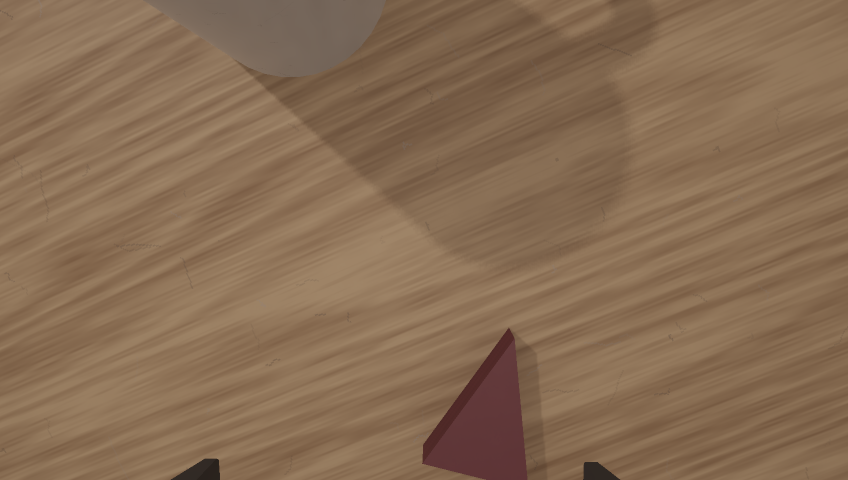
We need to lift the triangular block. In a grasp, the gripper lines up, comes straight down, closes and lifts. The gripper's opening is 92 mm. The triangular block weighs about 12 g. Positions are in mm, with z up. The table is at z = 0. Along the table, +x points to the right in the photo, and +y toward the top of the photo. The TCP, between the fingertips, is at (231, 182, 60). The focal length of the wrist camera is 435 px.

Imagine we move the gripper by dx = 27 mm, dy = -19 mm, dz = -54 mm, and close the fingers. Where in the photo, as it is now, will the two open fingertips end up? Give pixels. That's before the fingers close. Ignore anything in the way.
(361, 428) and (605, 430)

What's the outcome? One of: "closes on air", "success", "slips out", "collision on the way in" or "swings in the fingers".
success

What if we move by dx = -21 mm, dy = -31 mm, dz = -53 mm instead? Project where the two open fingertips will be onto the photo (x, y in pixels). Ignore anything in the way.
(237, 456) and (476, 458)

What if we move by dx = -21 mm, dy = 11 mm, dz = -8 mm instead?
(156, 415) and (496, 417)

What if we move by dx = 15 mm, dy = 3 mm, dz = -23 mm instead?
(305, 415) and (608, 417)

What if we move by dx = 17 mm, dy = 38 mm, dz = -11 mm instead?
(294, 314) and (641, 313)

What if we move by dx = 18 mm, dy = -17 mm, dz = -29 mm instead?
(320, 465) and (608, 468)
